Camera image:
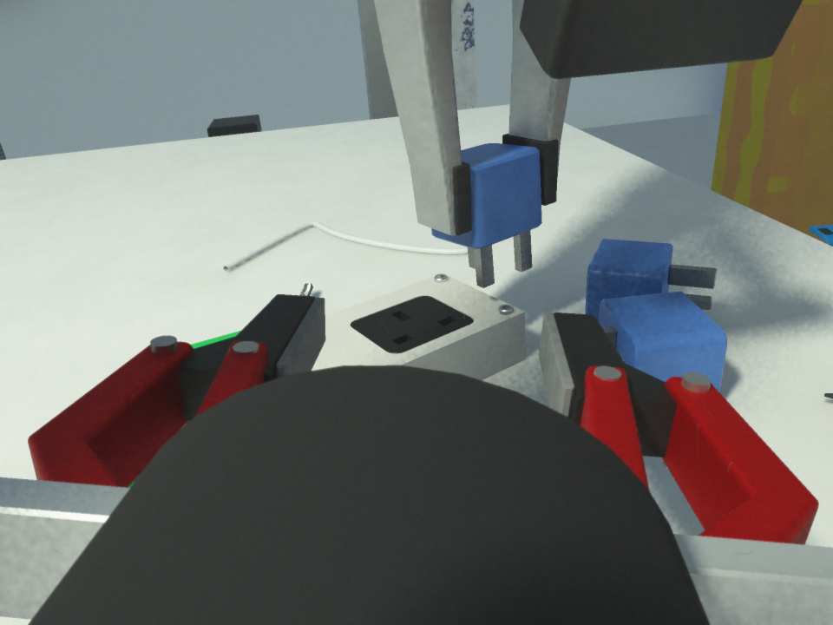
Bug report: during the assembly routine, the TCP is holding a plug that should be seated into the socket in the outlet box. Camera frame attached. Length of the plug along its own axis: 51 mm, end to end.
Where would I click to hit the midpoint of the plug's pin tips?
(489, 272)

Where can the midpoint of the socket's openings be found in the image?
(411, 322)

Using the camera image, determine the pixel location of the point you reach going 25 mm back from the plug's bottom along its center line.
(485, 216)

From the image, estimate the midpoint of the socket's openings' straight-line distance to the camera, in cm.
26.2 cm

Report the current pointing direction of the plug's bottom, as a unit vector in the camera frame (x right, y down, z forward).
[0.12, 0.90, 0.42]

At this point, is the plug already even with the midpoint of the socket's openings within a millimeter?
No

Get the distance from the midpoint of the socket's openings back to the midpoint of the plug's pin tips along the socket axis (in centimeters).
0.87

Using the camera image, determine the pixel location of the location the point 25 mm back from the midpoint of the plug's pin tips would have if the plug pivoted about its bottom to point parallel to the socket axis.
(488, 217)

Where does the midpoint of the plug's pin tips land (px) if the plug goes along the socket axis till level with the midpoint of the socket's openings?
(490, 290)

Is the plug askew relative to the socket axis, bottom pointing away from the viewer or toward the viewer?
Toward

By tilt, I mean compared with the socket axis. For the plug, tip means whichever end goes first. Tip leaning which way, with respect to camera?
Toward the camera.

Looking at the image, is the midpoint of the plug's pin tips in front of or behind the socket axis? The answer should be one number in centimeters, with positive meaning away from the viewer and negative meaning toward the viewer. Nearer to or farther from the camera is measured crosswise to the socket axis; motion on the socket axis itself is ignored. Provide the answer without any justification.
+2.57

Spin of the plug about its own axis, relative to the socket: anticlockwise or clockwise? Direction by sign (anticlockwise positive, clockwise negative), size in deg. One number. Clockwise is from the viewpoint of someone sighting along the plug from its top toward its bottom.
+2

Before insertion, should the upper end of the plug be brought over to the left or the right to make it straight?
right

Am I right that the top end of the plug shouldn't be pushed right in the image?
No

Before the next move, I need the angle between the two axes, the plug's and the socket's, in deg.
3
